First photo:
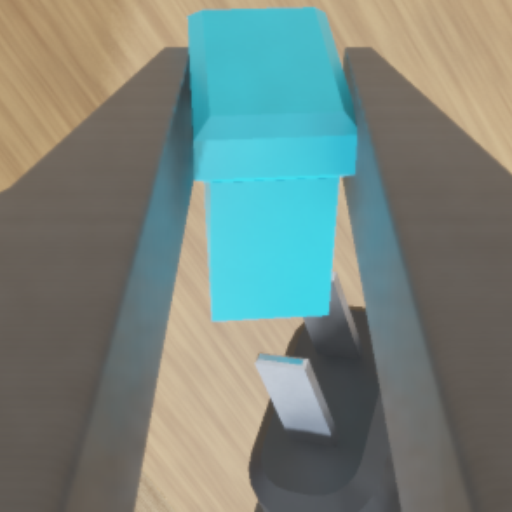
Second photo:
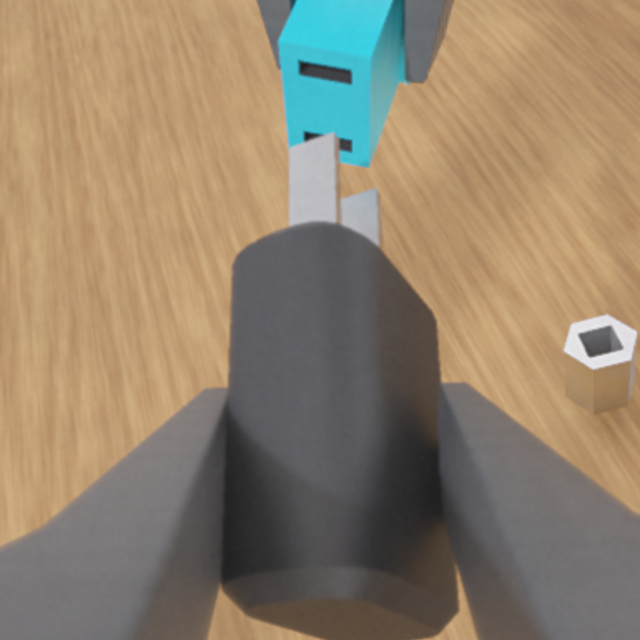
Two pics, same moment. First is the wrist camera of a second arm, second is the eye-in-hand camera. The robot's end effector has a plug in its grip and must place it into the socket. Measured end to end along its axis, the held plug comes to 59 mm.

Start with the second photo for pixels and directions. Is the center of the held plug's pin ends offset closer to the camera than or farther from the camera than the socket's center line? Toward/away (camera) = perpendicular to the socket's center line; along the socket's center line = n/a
Closer
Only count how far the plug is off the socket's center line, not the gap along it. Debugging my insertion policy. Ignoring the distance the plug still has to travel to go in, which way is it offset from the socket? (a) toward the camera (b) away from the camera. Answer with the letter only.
a
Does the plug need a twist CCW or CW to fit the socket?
It needs a 25° twist CW.
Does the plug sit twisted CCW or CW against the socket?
It sits twisted 25° CCW.
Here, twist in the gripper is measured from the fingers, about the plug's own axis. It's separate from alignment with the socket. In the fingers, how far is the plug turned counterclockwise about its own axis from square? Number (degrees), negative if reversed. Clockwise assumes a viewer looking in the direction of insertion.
+26
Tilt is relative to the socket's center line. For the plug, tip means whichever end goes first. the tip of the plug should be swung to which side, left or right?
right
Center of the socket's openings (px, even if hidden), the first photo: (261, 252)
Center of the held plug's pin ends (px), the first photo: (296, 314)
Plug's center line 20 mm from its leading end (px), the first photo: (332, 404)
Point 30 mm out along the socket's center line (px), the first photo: (257, 421)
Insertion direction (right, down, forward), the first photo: [0.02, -0.85, -0.53]
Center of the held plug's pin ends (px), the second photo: (336, 169)
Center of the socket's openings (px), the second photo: (326, 108)
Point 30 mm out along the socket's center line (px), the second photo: (258, 279)
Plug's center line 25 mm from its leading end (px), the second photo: (341, 336)
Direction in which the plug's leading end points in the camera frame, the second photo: [-0.02, -0.90, 0.44]
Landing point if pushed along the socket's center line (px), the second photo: (357, 114)
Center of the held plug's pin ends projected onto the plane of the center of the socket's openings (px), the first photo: (299, 250)
